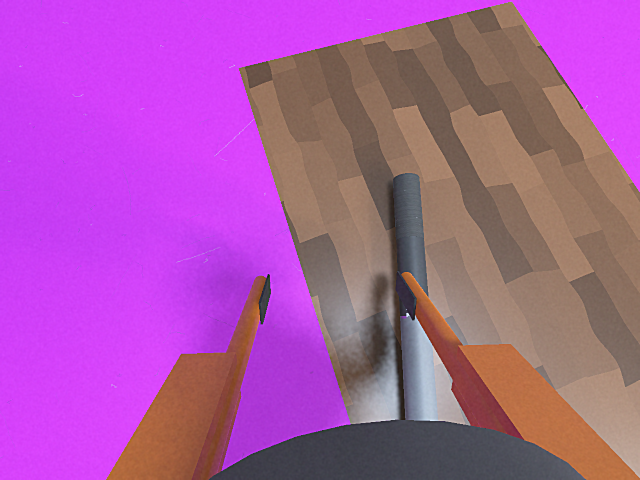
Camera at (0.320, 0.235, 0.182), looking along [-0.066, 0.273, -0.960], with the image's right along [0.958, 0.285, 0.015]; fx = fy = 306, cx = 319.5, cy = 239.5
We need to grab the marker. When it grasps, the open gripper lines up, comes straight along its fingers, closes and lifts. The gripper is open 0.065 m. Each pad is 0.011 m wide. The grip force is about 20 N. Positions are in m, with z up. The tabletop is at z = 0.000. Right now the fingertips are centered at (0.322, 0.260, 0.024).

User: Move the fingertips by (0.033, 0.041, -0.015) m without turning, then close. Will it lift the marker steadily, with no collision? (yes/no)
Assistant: yes
